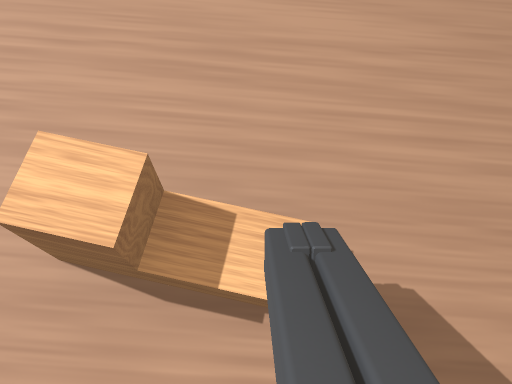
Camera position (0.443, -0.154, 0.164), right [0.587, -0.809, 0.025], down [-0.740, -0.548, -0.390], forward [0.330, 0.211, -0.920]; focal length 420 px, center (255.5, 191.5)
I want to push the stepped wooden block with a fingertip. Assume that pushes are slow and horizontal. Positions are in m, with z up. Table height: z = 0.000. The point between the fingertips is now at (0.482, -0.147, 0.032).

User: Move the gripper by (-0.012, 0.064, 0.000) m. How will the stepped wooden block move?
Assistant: It slides, and turns counterclockwise by about 15° (seen from above).

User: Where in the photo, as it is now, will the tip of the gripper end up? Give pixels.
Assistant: (126, 170)
